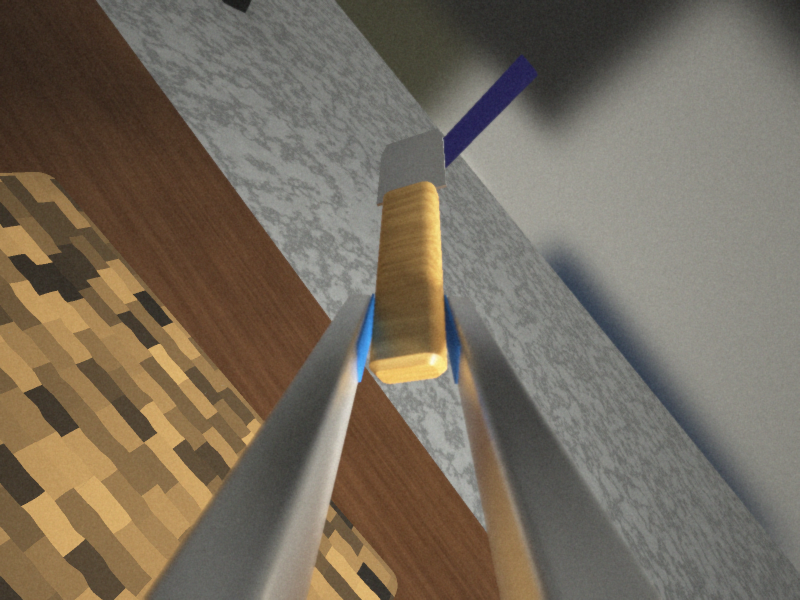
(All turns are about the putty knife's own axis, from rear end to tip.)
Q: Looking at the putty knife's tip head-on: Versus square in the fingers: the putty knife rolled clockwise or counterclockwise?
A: Clockwise

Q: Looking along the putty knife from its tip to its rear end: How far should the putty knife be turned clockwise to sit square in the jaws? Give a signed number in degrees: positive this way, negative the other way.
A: -19.8

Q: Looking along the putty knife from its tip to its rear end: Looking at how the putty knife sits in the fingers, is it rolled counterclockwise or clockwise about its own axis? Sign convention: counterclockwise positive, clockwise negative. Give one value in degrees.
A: -19.8

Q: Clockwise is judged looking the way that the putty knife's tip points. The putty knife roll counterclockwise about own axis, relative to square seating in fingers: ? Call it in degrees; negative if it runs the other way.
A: 19.8
